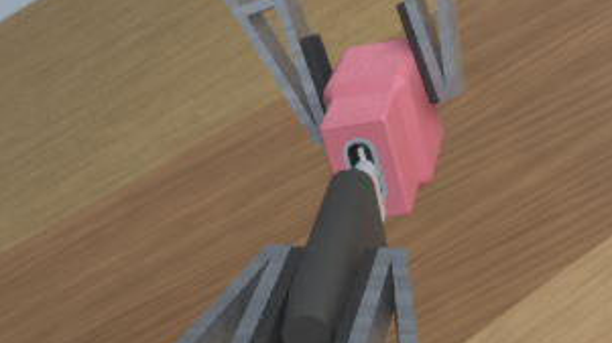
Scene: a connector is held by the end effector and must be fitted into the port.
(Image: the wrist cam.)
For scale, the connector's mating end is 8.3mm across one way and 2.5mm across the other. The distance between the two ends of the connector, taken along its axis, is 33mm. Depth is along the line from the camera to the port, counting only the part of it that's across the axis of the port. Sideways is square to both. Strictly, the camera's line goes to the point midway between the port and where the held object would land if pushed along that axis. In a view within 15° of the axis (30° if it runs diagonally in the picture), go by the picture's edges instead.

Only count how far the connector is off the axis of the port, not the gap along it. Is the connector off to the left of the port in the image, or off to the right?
It's off to the right.
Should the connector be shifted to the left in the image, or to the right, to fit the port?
It should be shifted to the left.
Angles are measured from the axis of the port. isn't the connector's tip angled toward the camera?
no
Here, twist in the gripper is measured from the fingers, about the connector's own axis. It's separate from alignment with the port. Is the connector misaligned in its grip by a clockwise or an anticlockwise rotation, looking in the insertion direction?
Anticlockwise
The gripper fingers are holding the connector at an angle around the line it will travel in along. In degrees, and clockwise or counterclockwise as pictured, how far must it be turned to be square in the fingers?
9 degrees, clockwise
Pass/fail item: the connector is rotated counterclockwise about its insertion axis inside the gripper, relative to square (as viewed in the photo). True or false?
True
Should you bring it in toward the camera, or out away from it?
Out away from it
